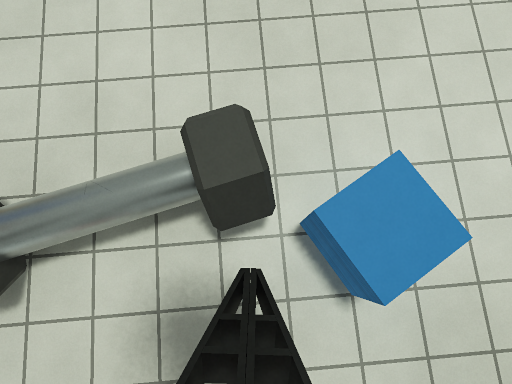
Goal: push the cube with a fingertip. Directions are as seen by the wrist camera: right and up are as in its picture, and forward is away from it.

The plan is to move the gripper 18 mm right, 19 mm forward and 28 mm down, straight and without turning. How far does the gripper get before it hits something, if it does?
All the way

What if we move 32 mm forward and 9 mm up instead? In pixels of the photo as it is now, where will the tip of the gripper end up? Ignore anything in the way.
(251, 244)

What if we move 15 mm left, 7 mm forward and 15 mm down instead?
(215, 309)
